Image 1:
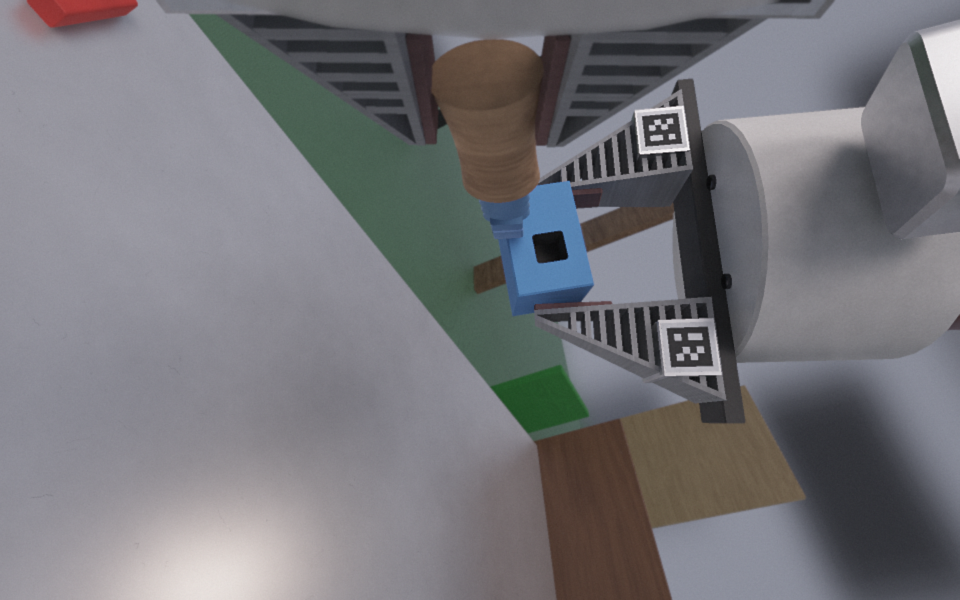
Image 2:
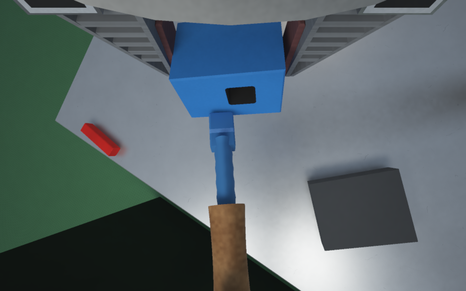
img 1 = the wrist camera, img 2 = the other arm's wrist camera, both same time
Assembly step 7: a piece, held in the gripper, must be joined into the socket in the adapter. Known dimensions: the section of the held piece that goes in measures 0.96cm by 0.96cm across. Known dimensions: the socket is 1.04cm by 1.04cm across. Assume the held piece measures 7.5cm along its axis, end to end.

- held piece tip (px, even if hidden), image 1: (508, 224)
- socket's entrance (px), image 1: (550, 246)
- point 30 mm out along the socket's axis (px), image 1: (566, 203)
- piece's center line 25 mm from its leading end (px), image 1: (503, 193)
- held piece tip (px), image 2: (221, 117)
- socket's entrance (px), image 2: (241, 96)
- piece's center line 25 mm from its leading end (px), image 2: (224, 177)
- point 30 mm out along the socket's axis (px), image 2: (241, 177)
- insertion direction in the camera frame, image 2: [0.02, -0.92, 0.39]
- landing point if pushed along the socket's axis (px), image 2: (221, 115)
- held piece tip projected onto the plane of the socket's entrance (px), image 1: (508, 226)
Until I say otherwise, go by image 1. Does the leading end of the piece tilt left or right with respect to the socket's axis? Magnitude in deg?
5° right
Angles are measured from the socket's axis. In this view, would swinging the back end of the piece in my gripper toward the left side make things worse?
Yes
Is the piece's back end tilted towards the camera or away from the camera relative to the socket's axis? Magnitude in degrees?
6° towards
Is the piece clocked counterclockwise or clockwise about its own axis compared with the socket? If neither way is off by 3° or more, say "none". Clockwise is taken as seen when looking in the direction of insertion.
clockwise
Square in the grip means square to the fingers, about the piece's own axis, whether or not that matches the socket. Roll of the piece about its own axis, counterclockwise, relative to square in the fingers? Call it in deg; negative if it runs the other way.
2
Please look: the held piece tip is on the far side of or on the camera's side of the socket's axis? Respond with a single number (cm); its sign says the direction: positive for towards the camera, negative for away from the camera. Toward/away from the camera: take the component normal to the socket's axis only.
-0.40
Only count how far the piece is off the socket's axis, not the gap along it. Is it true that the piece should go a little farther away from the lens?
No
